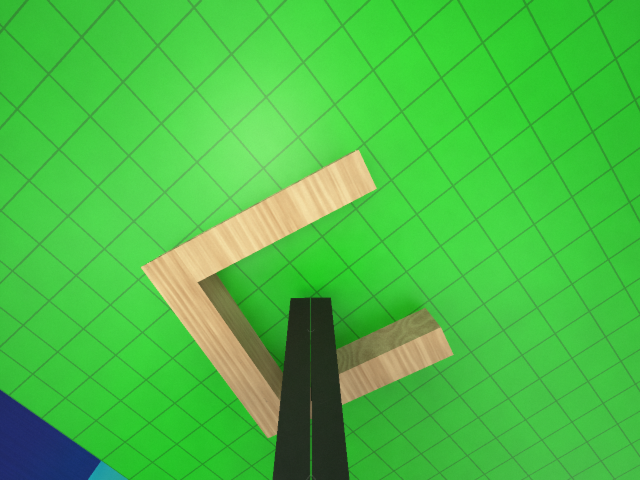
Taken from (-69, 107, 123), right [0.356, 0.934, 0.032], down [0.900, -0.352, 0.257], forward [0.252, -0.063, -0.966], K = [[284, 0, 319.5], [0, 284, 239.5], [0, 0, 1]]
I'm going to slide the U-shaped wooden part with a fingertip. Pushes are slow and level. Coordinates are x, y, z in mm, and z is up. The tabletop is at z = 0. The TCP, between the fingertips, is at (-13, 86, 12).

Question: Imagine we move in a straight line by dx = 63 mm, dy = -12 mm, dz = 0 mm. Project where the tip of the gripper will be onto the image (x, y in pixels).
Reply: (334, 422)

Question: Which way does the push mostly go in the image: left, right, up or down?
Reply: down

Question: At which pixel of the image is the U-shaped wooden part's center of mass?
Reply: (287, 313)

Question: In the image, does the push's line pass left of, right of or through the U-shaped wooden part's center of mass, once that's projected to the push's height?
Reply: Right of it

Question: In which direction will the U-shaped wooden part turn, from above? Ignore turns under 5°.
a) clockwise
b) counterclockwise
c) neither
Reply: a
